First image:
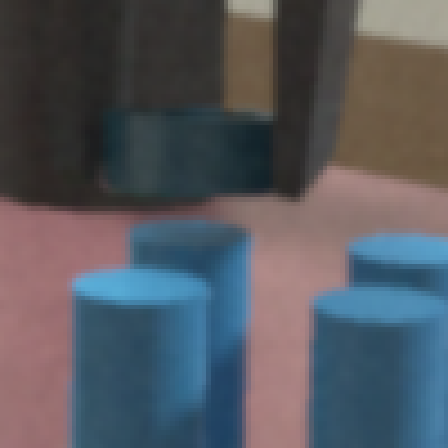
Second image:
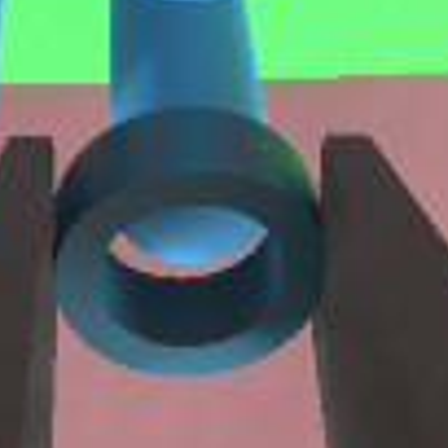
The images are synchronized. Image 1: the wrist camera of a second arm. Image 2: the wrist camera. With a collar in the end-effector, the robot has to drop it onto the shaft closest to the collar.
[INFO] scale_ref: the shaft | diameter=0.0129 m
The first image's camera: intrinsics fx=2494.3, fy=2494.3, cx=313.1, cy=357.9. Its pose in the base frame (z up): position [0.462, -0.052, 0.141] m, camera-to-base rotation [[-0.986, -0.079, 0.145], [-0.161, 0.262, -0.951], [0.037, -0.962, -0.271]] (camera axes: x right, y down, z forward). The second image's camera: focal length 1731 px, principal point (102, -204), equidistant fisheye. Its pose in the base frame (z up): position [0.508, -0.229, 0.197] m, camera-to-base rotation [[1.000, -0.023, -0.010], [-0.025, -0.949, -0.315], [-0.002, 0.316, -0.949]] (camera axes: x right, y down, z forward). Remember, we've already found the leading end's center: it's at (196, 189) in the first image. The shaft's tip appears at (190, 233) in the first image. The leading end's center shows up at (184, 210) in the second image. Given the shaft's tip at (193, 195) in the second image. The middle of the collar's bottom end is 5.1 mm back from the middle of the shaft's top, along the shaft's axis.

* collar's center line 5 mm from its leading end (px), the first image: (197, 140)
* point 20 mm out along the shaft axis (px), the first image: (194, 40)
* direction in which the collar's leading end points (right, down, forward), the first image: [-0.03, 0.99, 0.15]
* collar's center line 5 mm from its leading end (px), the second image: (189, 253)
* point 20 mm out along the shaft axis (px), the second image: (206, 350)
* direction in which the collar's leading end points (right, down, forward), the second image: [-0.03, -0.42, 0.91]
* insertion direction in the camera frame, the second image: [0.00, -0.32, 0.95]
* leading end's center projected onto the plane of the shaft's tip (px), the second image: (181, 174)
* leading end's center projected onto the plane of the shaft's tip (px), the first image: (194, 237)
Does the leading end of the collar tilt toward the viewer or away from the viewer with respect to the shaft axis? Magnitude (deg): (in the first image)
7° toward
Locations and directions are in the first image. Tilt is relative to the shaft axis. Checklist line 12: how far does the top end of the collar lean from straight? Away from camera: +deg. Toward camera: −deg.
7°
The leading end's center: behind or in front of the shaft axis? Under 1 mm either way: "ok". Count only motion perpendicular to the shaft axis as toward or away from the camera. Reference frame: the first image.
in front
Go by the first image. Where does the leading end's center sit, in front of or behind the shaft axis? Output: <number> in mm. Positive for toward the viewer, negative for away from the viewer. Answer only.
2
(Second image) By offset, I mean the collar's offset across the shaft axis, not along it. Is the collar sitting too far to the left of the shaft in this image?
Yes
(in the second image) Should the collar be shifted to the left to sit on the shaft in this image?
No
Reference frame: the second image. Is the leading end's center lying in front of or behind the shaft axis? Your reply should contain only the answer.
in front
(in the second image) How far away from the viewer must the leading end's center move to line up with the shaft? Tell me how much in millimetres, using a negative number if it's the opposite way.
2
